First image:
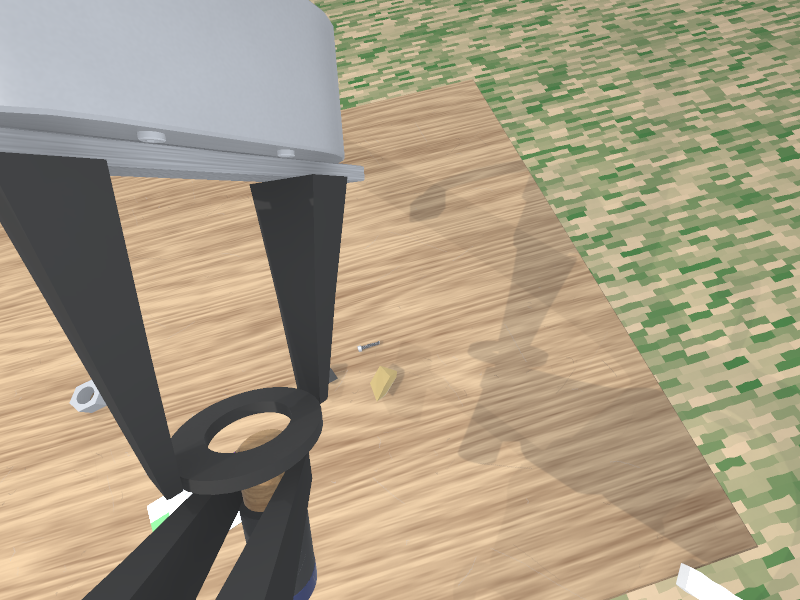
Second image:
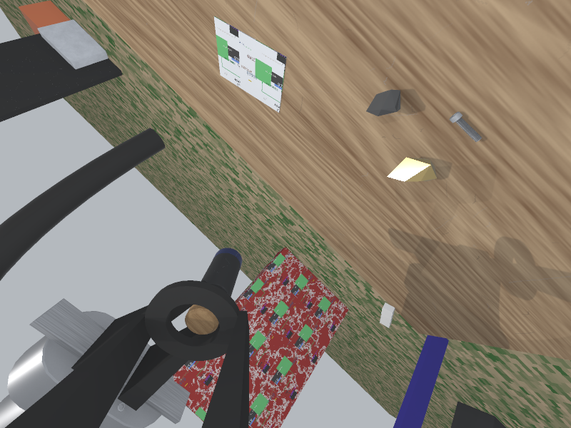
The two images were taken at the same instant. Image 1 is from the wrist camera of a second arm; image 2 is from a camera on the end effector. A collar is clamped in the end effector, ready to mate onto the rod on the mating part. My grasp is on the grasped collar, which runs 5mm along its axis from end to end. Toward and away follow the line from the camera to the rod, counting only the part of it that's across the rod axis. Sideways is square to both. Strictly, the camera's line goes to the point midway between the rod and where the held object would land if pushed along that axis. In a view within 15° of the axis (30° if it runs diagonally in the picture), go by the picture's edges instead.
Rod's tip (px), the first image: (263, 443)
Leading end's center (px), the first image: (252, 436)
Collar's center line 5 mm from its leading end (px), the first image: (249, 424)
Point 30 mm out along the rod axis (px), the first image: (250, 369)
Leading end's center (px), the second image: (196, 318)
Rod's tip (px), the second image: (200, 324)
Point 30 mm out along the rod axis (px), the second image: (178, 375)
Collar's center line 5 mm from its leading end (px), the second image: (193, 325)
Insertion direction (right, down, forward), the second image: [-0.01, -0.34, 0.94]
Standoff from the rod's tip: 1.3 mm
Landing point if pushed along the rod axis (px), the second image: (197, 317)
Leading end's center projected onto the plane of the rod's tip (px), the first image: (252, 439)
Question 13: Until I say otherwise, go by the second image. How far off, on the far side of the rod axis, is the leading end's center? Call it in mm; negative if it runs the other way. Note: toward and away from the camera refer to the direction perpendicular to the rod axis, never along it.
-4.3
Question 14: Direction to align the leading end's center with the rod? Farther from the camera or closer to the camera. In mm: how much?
Farther, 4.3 mm
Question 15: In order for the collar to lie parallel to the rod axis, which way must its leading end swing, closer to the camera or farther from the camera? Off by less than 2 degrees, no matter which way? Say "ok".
ok
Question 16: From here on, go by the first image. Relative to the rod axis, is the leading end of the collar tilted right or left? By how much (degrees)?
Right, 1 degree
